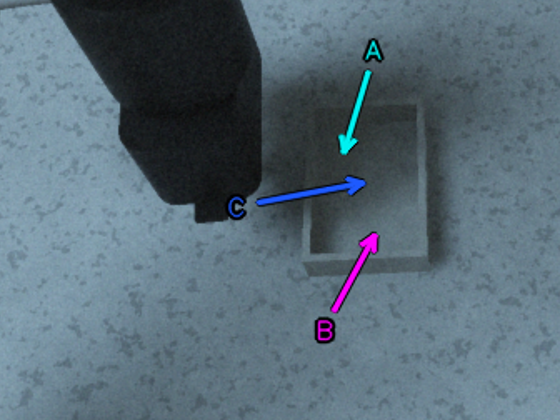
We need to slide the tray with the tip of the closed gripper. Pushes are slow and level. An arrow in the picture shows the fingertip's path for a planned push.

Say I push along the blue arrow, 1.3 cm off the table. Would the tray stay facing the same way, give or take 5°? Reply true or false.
true
